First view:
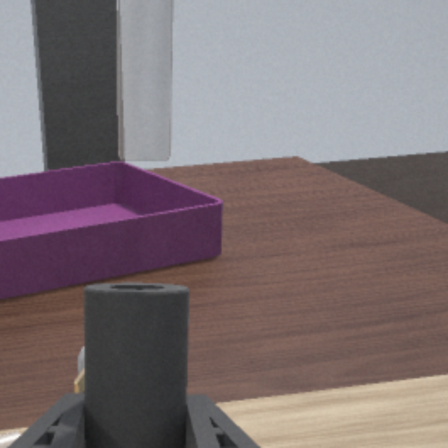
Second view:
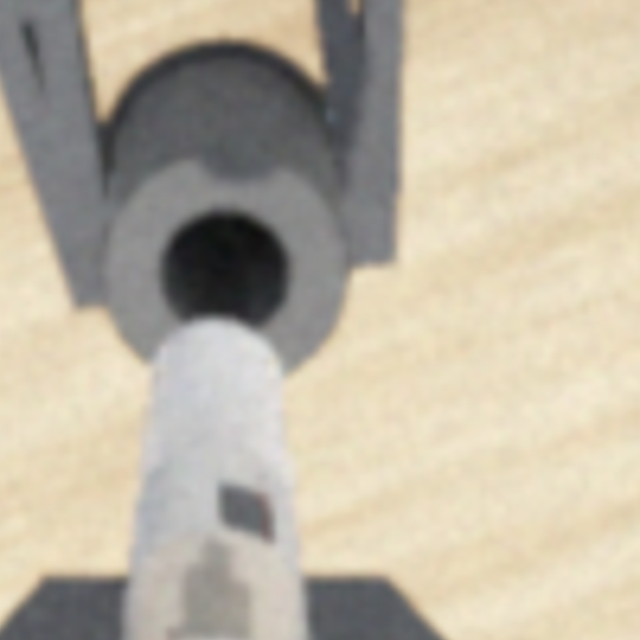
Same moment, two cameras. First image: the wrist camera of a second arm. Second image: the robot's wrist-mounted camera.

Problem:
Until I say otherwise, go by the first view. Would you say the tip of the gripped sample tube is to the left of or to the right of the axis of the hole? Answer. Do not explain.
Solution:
Right
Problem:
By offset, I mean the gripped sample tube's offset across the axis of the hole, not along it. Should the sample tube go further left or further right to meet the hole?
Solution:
left
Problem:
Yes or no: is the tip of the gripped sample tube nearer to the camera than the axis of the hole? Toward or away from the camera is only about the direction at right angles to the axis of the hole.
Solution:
No
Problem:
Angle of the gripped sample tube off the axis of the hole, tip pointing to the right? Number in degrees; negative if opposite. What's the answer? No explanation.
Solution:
+1
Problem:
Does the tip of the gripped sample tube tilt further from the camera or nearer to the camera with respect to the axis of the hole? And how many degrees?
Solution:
Further, 5 deg
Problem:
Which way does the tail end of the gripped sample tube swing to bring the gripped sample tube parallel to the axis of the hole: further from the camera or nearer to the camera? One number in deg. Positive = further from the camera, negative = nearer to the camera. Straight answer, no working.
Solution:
+5
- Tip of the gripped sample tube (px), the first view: (144, 159)
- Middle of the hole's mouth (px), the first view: (136, 287)
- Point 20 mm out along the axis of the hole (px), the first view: (138, 167)
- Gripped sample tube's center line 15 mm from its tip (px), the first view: (144, 64)
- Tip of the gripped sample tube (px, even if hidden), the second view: (214, 384)
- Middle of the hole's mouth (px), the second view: (225, 274)
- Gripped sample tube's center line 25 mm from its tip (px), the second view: (214, 469)
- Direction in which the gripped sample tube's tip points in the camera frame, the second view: [0.01, -0.31, 0.95]
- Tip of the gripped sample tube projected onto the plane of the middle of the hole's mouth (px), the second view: (213, 302)
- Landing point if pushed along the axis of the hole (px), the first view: (143, 286)
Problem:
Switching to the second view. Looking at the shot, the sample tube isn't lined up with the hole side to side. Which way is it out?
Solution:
Left
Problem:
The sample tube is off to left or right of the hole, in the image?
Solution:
Left
